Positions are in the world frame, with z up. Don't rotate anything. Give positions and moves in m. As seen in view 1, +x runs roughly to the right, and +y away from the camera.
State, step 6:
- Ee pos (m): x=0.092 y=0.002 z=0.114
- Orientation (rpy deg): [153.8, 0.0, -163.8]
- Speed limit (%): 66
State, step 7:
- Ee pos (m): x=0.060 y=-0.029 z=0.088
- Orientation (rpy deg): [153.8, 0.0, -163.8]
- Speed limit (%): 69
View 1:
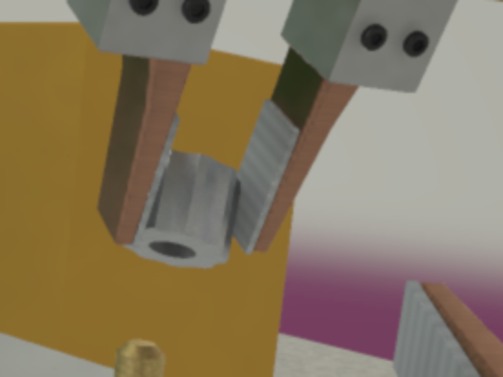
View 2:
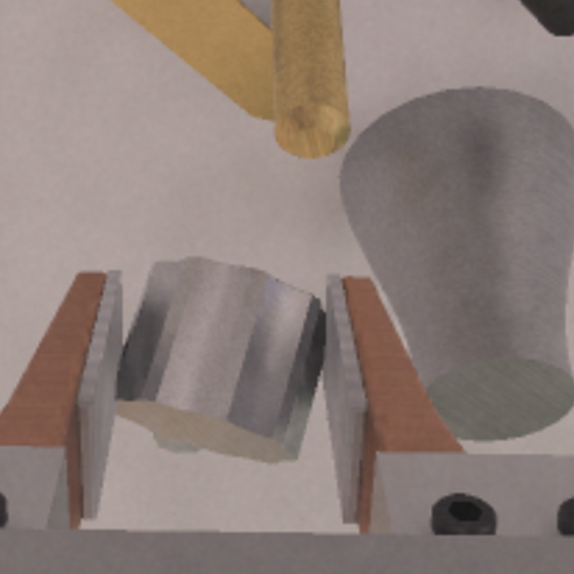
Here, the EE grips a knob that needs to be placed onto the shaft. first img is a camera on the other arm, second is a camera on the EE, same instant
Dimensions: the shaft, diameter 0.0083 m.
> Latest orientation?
[153.8, 0.0, -163.8]

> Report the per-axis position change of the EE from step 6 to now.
x=-0.032 y=-0.031 z=-0.026
